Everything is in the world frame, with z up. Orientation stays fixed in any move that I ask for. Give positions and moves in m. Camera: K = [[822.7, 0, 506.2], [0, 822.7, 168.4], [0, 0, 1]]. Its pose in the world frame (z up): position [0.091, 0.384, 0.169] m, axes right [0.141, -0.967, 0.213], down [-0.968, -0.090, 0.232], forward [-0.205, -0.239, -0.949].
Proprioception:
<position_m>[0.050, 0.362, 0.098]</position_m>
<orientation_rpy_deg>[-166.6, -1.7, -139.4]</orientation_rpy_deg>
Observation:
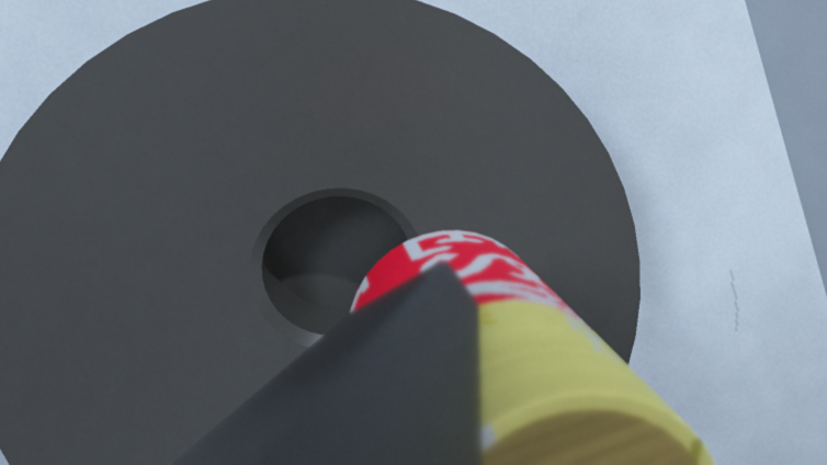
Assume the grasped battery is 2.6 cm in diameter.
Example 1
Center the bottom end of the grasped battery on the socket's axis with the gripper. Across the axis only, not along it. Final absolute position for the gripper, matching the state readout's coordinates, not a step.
[0.042, 0.375, 0.098]
